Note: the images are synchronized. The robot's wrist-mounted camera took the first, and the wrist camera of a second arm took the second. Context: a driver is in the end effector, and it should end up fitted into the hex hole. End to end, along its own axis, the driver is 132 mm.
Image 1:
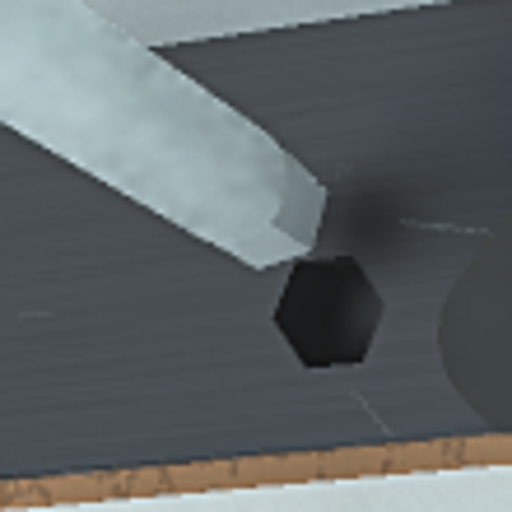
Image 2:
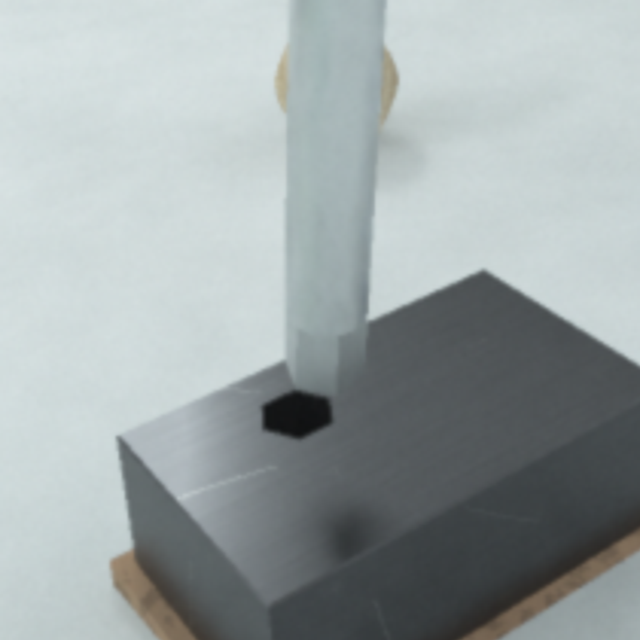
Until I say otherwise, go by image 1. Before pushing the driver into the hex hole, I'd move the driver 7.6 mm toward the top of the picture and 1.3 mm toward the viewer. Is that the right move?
Not yet. That move goes the wrong way. Tilt the driver's tail end 9.9° toward the bottom of the picture, pivoting on its tip. Twist it 11.6° clockwise, as seen from its tail end. Shift the driver 7.6 mm toward the bottom of the picture and 1.3 mm toward the viewer. Then slide it straight in.
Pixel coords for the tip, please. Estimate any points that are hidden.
(275, 212)
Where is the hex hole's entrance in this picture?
(328, 312)
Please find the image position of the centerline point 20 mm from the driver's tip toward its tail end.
(180, 151)
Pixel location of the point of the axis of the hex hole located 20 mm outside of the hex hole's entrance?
(241, 305)
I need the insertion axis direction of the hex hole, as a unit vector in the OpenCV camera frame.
[0.39, 0.24, 0.89]
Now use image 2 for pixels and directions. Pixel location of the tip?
(324, 370)
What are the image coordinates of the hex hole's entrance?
(297, 414)
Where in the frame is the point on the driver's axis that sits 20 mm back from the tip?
(328, 238)
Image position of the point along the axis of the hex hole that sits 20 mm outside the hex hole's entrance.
(285, 279)
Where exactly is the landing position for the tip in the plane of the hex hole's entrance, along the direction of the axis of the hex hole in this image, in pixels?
(329, 446)
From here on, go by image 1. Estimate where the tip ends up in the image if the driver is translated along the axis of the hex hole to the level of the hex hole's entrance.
(323, 220)
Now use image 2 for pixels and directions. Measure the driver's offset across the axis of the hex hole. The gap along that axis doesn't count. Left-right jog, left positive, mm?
3.7 mm
